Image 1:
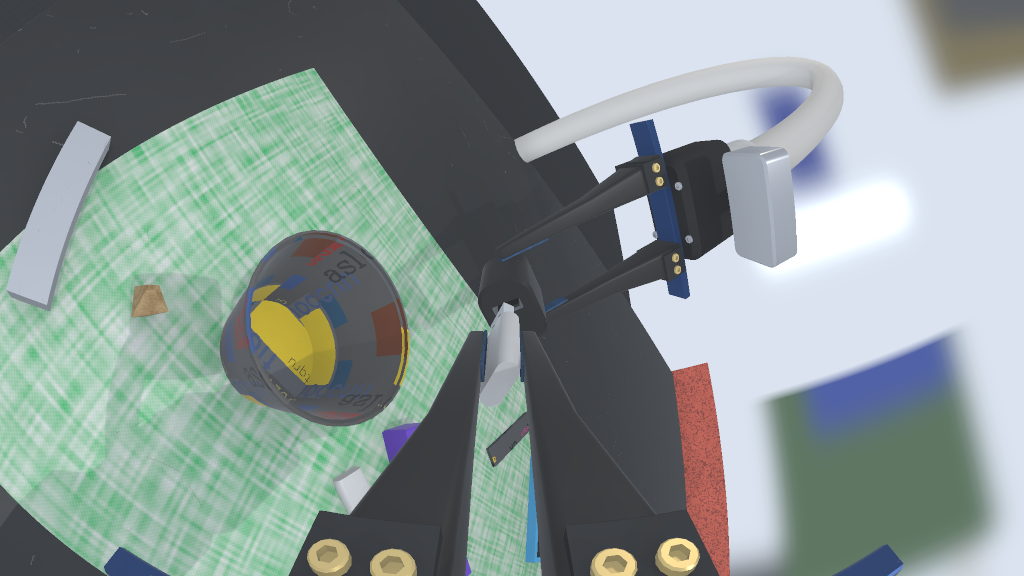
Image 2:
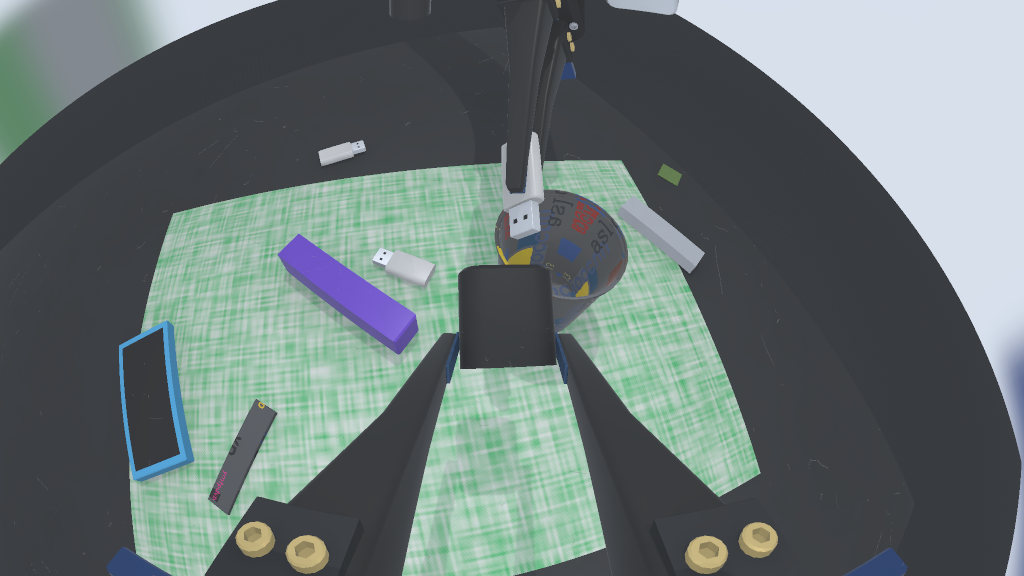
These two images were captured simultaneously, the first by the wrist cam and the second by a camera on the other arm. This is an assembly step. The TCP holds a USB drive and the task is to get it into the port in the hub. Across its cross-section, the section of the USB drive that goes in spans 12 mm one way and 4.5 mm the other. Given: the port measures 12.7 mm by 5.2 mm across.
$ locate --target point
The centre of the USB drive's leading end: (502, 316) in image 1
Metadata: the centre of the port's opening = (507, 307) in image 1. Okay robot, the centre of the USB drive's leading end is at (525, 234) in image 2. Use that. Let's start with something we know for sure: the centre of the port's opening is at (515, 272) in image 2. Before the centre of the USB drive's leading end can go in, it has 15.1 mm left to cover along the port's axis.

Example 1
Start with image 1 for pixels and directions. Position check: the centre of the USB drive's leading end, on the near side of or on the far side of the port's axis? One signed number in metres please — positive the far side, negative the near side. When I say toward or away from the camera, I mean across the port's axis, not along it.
-0.0039
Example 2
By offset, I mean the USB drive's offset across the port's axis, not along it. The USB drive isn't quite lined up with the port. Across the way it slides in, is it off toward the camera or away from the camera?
toward
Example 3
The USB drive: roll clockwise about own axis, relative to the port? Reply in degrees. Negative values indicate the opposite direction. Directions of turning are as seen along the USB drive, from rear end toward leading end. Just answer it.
-40
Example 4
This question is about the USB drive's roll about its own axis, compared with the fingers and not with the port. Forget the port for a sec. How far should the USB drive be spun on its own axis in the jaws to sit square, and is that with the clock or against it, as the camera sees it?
26 degrees against the clock
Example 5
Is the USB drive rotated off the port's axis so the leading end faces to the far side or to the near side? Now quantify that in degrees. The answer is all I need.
0 degrees
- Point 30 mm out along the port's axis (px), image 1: (507, 345)
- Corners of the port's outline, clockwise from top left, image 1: (491, 308), (518, 297), (523, 307), (496, 317)
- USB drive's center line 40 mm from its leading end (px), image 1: (499, 380)
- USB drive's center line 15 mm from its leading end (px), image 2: (523, 198)
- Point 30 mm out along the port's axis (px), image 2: (512, 198)
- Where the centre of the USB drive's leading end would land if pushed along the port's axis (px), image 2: (527, 272)
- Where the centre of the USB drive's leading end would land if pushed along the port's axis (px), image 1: (502, 299)
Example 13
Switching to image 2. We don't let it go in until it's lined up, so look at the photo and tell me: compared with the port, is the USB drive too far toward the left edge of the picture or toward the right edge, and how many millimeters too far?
Toward the right edge, 4.3 mm
